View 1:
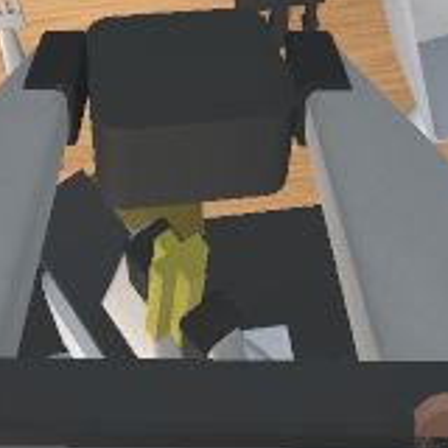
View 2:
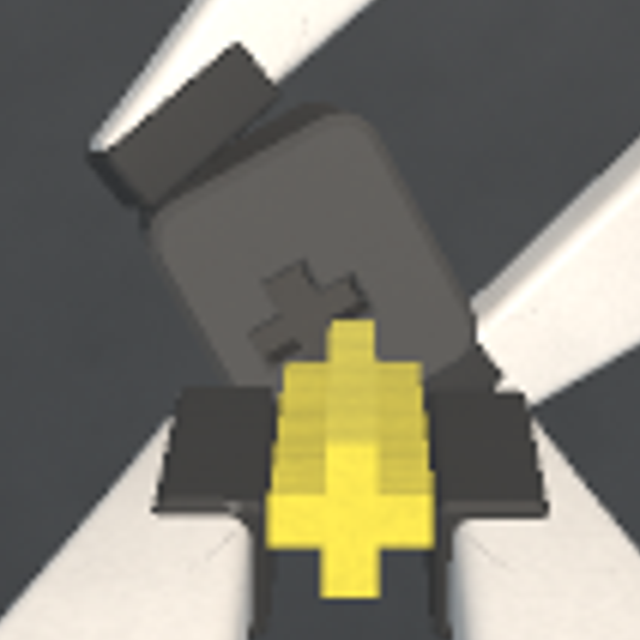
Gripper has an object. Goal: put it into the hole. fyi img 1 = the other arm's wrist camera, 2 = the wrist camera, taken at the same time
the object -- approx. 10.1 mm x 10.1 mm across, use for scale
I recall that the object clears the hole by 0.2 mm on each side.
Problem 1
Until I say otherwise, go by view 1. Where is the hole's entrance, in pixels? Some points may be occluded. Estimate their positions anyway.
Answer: x=197, y=133
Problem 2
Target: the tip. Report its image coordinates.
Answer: x=180, y=255
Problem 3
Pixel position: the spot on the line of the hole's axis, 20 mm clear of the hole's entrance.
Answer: x=192, y=221
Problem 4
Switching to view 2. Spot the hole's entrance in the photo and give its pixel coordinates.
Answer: x=312, y=323
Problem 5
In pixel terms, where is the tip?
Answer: x=352, y=382
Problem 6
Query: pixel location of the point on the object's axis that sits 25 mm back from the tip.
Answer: x=351, y=511
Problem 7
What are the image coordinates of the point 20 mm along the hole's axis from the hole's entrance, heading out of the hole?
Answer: x=348, y=370
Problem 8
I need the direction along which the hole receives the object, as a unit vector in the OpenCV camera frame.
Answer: [-0.17, -0.11, 0.98]
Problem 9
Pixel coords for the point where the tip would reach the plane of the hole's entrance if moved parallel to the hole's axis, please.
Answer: x=298, y=310
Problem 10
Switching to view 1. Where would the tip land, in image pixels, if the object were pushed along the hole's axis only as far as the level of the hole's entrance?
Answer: x=186, y=132
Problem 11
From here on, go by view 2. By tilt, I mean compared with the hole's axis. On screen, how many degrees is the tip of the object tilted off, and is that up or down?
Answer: 6°, up
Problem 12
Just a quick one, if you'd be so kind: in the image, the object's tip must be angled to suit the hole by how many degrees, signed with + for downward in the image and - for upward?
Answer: +6°
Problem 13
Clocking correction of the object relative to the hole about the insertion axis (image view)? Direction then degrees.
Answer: CCW 29 deg
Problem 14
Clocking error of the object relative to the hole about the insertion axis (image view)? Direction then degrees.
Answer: CW 29 deg
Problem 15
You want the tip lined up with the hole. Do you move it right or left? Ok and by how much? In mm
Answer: right, 1.2 mm
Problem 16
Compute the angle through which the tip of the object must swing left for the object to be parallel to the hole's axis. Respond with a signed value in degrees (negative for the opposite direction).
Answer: +10
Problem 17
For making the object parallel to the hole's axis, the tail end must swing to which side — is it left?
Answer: no
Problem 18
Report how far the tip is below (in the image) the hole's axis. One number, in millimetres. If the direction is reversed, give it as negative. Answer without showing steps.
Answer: -1.2
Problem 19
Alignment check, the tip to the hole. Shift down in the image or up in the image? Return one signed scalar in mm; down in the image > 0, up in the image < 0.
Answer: +1.2
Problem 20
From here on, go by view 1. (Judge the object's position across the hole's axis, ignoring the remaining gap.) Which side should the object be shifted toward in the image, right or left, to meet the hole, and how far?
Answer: Right, 1.7 mm
